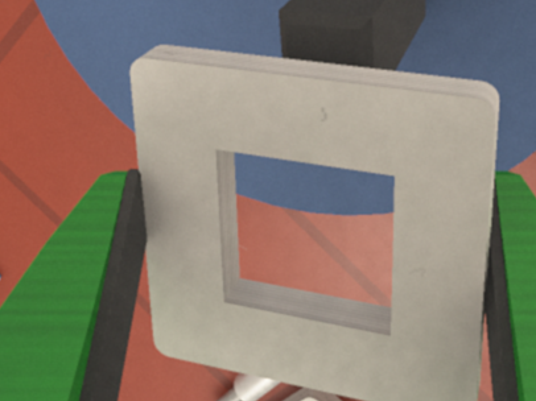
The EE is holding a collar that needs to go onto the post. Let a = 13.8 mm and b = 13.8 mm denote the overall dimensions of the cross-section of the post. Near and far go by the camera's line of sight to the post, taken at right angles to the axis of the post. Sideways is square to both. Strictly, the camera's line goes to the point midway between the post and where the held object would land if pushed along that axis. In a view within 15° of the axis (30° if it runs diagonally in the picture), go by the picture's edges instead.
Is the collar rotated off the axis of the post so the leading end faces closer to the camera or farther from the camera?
Farther

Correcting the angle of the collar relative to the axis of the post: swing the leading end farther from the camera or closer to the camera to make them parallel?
Closer

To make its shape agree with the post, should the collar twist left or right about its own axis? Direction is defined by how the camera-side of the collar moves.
Left

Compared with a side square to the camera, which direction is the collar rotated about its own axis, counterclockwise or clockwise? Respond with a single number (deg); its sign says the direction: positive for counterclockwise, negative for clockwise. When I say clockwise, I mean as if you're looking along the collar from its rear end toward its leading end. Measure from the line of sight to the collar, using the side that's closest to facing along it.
26

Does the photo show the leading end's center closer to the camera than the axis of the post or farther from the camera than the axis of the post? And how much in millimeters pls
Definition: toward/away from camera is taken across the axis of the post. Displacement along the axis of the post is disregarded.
19 mm farther

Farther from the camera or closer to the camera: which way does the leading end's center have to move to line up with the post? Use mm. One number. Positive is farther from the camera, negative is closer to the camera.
-19
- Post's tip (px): [323, 62]
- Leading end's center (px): [316, 220]
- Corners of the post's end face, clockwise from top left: [284, 24], [359, 29], [362, 101], [290, 94]
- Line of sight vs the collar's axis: 38°
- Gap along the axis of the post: 5 mm
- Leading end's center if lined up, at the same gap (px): [311, 79]
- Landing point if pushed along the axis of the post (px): [328, 199]
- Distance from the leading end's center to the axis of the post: 22 mm
